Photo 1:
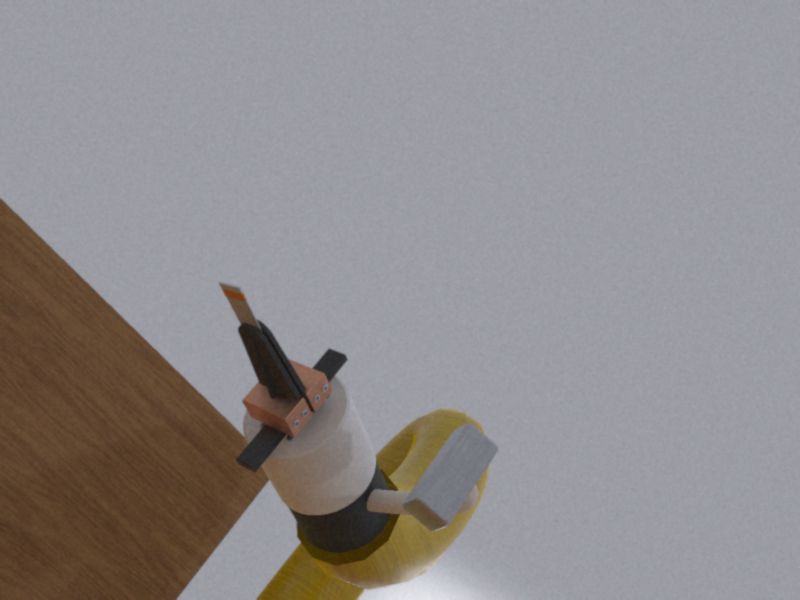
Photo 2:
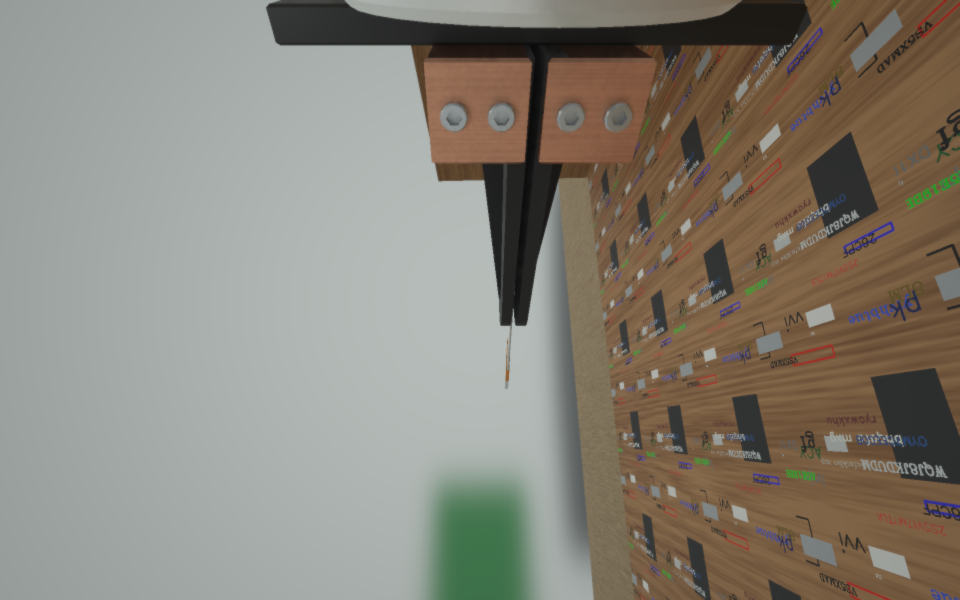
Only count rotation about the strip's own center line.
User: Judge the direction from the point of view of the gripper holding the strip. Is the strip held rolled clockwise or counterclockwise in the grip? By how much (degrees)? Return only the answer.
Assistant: clockwise, 4.5°

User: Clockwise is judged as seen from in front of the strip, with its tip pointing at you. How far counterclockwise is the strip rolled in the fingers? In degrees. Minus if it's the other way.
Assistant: 4.5

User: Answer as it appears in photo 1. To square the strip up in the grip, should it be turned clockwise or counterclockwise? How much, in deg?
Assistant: clockwise, 4.5°

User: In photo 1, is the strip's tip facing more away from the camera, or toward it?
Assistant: toward

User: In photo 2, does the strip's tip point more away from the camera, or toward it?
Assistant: away
